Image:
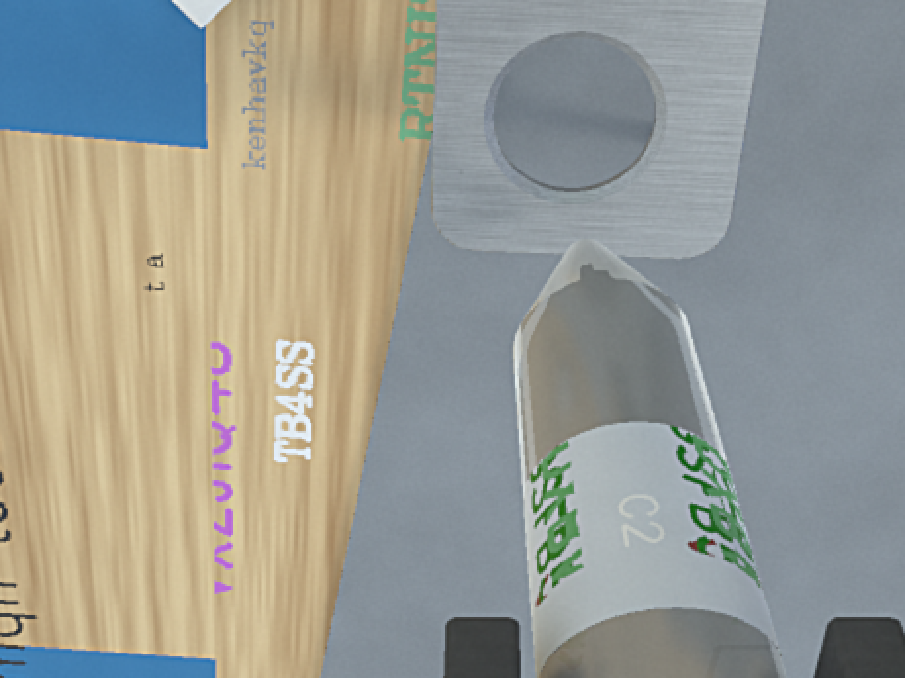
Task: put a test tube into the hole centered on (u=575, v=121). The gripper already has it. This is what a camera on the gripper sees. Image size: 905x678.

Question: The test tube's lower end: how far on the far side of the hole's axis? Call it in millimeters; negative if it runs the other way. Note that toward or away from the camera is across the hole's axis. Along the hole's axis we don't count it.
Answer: 18

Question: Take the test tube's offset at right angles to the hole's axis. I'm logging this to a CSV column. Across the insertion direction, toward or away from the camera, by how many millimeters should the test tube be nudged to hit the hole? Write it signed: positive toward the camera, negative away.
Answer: 18

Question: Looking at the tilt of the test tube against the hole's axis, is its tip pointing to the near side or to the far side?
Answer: Near side

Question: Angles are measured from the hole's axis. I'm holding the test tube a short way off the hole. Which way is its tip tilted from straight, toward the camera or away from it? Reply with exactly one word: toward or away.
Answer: toward
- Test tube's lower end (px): [585, 255]
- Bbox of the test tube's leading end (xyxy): [566, 239, 605, 270]
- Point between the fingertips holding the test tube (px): [665, 671]
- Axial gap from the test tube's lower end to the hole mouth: 14 mm
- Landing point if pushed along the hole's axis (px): [579, 217]
